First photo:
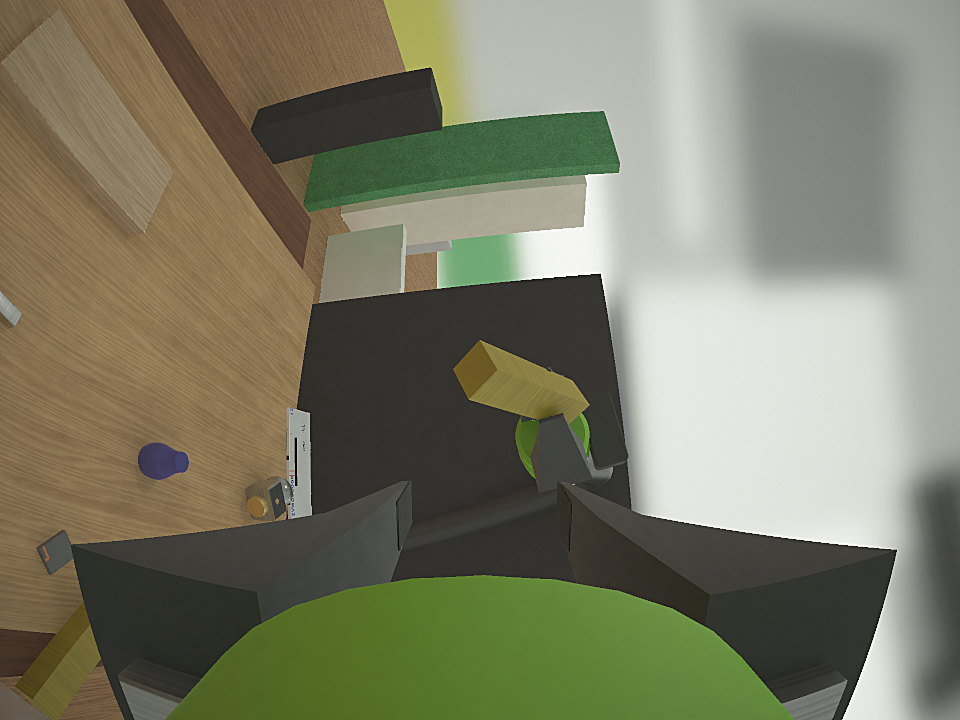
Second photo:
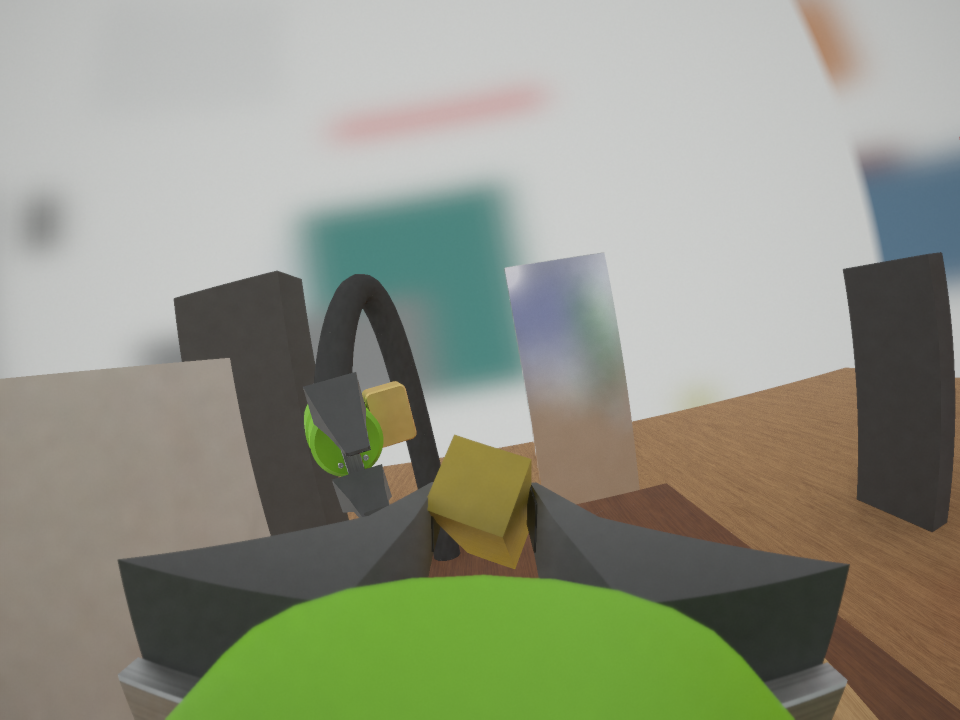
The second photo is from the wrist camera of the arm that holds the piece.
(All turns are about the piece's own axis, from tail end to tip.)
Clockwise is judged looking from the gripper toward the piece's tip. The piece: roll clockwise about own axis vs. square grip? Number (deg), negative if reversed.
20

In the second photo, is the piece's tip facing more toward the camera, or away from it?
away

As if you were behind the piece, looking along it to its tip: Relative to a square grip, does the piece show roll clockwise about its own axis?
yes
